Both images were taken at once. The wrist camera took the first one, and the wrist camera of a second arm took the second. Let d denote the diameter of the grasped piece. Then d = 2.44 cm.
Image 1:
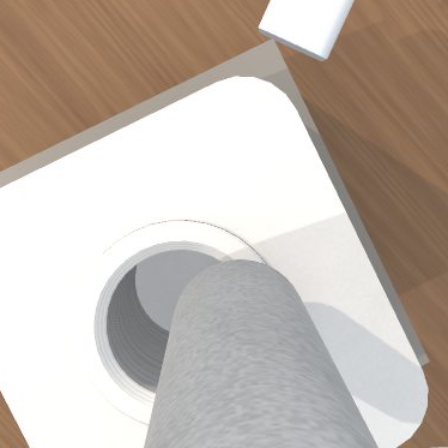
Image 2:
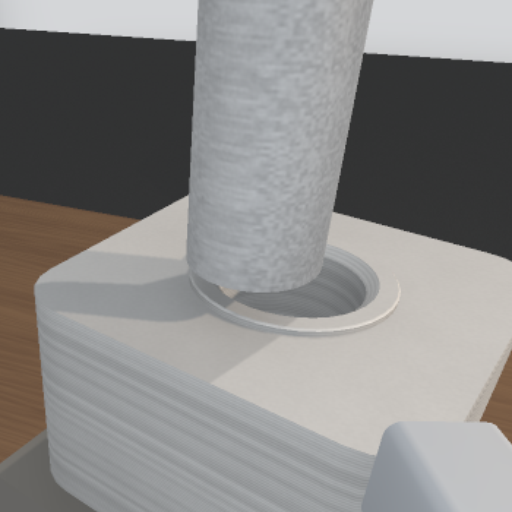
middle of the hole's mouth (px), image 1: (180, 326)
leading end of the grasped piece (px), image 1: (239, 326)
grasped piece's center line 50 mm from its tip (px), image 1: (253, 431)
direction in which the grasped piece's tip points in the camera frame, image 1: [-0.06, -0.04, 1.00]
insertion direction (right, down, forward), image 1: [-0.03, -0.04, 1.00]
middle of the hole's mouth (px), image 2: (291, 273)
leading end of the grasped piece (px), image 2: (252, 257)
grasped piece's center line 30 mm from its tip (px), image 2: (273, 85)
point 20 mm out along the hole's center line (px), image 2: (309, 174)
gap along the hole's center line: 6.6 mm
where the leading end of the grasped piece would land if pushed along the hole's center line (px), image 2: (248, 289)
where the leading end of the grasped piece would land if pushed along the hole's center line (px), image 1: (239, 317)
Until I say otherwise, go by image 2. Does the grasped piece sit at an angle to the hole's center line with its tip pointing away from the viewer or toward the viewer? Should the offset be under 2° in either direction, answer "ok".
ok
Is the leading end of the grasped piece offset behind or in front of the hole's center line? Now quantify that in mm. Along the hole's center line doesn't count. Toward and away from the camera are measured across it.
in front, 8.6 mm
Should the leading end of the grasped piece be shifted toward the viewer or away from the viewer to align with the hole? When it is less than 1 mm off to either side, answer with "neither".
away
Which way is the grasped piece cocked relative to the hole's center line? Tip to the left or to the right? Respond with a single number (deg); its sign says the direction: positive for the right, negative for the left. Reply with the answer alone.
1
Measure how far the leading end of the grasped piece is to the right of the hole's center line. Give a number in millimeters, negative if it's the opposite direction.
-7.5
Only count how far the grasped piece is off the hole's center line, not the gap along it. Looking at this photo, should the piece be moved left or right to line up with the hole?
It should be moved right.
